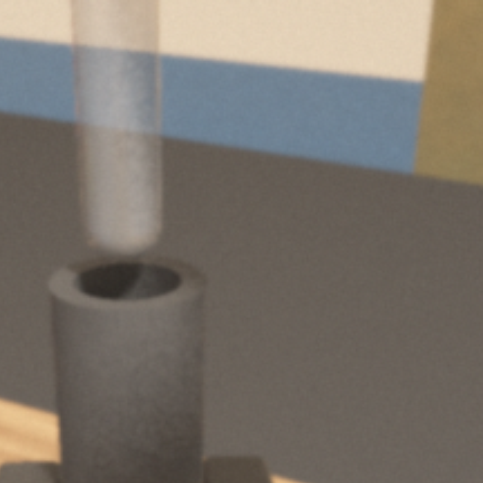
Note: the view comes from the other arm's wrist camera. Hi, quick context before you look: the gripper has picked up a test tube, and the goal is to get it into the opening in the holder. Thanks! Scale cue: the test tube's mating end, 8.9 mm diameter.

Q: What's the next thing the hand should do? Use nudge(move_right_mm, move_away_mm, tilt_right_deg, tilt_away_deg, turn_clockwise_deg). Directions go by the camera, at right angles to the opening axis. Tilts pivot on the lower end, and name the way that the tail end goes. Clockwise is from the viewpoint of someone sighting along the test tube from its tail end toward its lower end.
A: nudge(0.4, 0.4, 0, 0, 0)
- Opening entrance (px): (127, 280)
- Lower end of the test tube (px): (123, 258)
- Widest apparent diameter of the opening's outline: 109 px
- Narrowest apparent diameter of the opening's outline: 38 px
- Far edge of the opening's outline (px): (126, 262)
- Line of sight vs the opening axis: 70.2°
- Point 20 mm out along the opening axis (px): (123, 97)
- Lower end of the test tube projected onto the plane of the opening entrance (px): (123, 282)
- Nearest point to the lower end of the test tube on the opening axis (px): (126, 257)
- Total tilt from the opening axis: 0.6°
